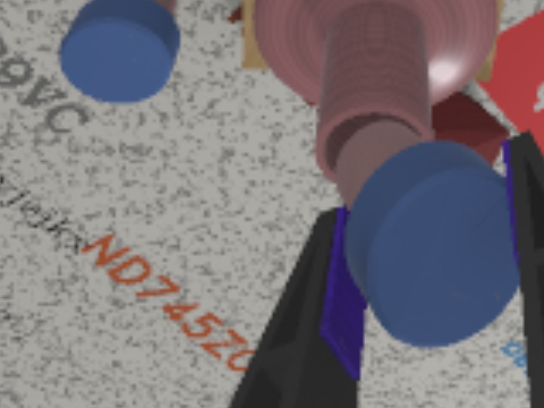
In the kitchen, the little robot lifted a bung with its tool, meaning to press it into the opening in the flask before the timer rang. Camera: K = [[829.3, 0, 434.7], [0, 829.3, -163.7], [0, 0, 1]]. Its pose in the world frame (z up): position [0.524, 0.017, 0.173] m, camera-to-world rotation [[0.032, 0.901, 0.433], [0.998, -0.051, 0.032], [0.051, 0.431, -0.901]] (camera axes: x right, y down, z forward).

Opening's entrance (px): (374, 151)
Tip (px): (379, 166)
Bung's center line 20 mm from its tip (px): (424, 221)
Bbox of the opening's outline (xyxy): [323, 113, 424, 187]
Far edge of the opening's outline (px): (373, 187)
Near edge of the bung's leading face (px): (374, 122)
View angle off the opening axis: 46°
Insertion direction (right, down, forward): [-0.05, -0.43, 0.90]
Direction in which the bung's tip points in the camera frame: [-0.40, -0.06, 0.91]
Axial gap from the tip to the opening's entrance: 10 mm
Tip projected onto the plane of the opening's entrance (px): (379, 122)
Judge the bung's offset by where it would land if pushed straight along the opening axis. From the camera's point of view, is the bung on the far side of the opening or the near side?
The near side
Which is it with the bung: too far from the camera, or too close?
Too close to the camera, 7 mm.
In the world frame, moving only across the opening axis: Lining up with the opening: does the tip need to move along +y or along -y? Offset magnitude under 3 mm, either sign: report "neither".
neither
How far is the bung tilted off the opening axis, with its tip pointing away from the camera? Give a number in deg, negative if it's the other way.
+22
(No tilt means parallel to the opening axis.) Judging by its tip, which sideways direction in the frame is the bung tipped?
Left
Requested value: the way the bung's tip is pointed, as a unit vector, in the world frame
[0.33, -0.37, -0.87]
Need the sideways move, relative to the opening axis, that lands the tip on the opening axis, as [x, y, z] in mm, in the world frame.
[7.1, -1.5, 0.0]
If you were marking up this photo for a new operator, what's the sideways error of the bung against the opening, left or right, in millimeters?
Right, 1 mm
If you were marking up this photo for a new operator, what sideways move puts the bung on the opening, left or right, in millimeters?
Left, 1 mm
